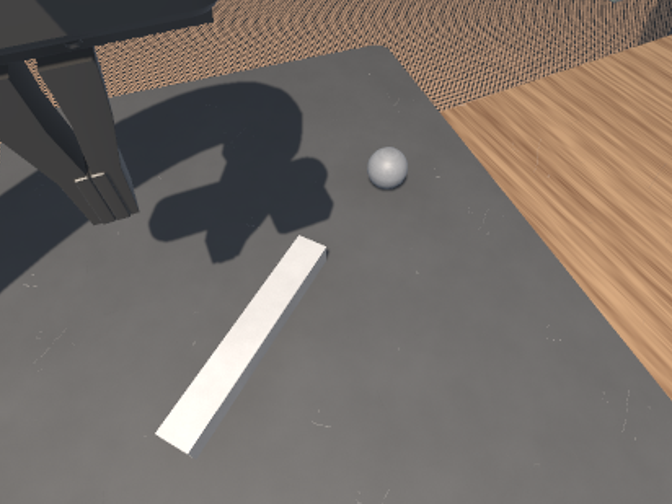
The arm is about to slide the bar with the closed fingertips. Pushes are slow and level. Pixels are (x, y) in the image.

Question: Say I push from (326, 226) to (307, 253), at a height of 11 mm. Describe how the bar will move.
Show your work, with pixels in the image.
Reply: In the image, it goes mostly down.
The center of mass is at (253, 333).
The push's line passes through the center of mass.
Pushing down, through the center of mass, slides it with almost no turn.
Answer: It slides along with almost no turn.
